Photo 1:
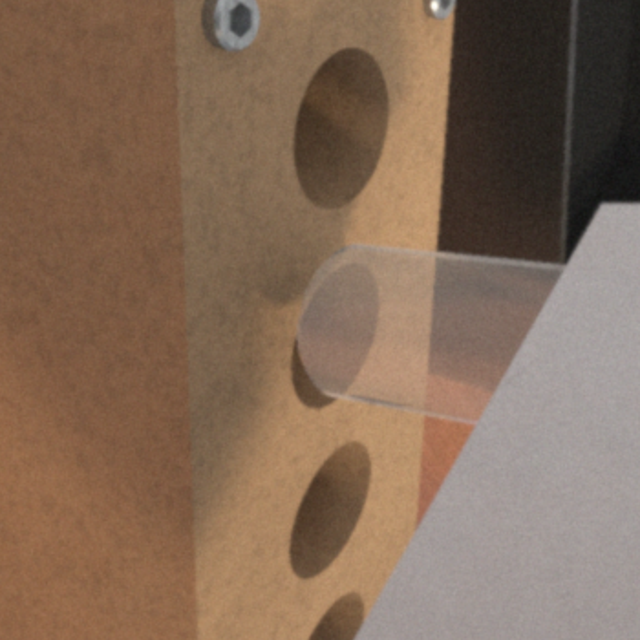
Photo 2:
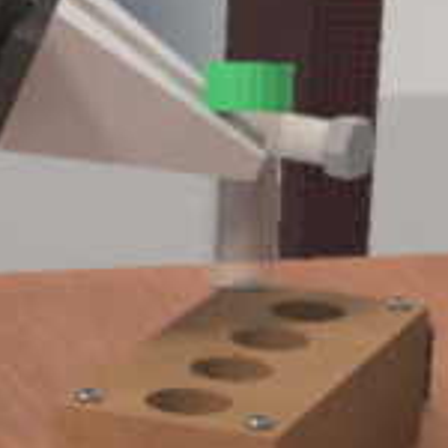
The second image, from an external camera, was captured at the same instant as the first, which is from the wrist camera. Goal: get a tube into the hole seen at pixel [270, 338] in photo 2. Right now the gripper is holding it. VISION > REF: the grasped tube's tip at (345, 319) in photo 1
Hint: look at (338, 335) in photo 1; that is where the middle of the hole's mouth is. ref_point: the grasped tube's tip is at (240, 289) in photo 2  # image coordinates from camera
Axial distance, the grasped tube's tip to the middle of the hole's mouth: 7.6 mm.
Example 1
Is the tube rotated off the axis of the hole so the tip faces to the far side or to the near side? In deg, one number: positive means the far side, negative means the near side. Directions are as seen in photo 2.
-11

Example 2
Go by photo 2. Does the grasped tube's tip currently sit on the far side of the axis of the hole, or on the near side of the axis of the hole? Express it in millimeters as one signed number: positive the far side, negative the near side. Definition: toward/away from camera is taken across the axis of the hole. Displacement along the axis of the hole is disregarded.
11.5

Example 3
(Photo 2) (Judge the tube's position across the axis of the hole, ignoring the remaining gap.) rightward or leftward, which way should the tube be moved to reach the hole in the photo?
rightward

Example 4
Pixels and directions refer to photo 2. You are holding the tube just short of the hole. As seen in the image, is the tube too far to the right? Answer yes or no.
No
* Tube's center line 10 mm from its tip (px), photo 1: (428, 331)
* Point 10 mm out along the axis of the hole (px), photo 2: (272, 294)
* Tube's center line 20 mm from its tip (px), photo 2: (244, 198)
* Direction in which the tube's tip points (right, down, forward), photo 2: [-0.04, 1.00, 0.09]
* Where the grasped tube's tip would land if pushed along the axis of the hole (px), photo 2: (238, 322)
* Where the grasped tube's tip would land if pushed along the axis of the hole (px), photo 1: (282, 300)
